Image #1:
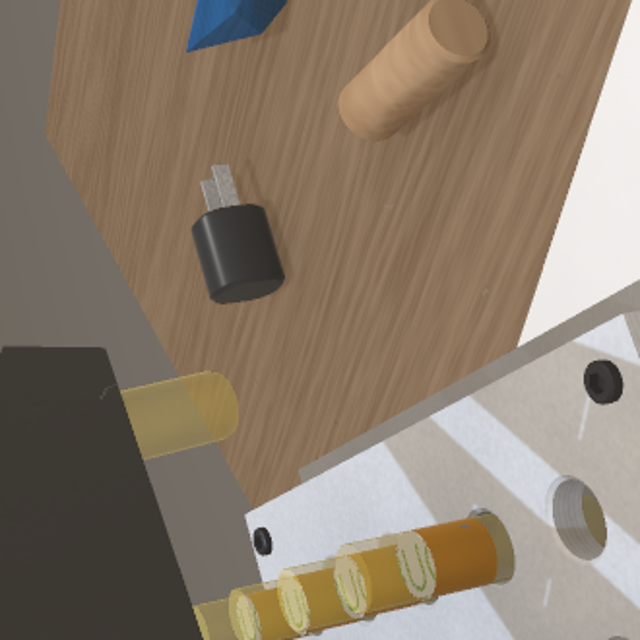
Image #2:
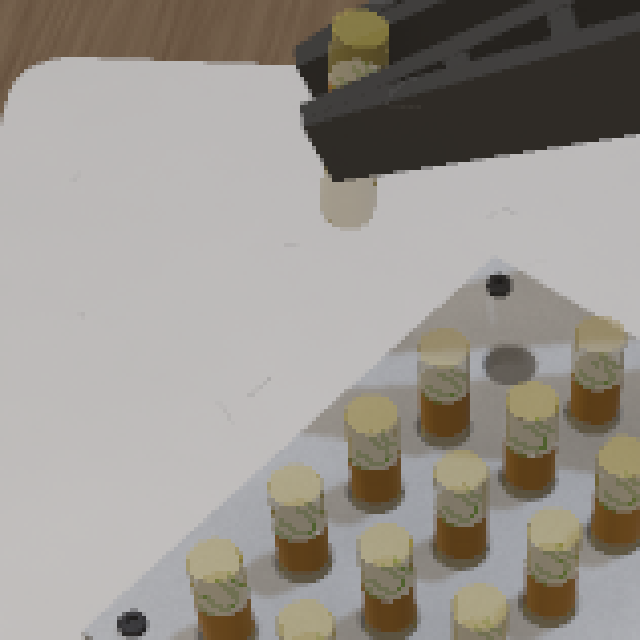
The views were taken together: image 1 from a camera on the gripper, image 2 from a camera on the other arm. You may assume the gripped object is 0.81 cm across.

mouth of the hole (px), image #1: (574, 520)
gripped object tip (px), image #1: (221, 403)
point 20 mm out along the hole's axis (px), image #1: (415, 555)
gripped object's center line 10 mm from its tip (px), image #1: (145, 422)
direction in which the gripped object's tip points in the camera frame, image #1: [0.89, -0.18, 0.41]
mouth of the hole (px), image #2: (510, 363)
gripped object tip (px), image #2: (347, 212)
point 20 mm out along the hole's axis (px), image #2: (512, 277)
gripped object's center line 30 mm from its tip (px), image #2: (359, 50)
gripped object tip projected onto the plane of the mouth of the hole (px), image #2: (357, 349)
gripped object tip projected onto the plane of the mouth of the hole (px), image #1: (448, 365)

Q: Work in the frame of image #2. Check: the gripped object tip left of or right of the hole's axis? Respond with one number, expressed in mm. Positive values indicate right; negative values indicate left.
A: -25.8

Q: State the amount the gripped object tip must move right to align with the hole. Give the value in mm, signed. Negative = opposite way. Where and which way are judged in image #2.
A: 25.8

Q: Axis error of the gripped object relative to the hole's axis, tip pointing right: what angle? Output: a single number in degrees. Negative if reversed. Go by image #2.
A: -7

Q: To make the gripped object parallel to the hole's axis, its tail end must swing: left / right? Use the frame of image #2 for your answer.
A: left

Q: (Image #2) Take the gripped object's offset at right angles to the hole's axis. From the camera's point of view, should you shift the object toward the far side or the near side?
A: The near side

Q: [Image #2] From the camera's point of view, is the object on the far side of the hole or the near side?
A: The far side

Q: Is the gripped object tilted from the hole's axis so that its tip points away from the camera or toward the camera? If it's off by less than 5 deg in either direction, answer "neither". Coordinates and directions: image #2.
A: neither

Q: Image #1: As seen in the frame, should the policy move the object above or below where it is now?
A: Below
